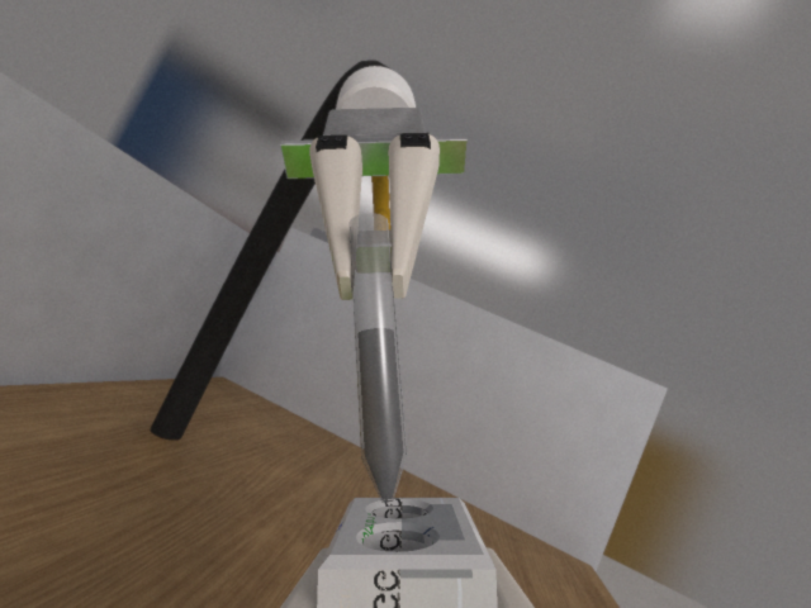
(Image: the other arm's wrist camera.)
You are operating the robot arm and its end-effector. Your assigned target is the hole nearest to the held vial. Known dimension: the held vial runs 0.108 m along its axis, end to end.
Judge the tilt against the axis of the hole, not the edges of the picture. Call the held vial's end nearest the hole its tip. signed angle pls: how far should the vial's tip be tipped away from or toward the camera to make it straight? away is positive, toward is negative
+7°

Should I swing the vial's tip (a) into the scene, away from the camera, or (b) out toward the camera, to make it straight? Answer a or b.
a

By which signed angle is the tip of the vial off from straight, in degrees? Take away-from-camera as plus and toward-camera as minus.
-7°

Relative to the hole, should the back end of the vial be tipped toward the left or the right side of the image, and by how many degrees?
Toward the right side, 5 degrees

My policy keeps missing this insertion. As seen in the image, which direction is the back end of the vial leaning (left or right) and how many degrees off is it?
Left, 5 degrees

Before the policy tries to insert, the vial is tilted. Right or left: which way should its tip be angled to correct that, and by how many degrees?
Left, 5 degrees

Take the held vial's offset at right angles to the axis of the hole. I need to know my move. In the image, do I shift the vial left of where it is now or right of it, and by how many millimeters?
Right of it, 4.2 mm

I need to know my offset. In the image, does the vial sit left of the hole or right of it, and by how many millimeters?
Left of it, 4.2 mm
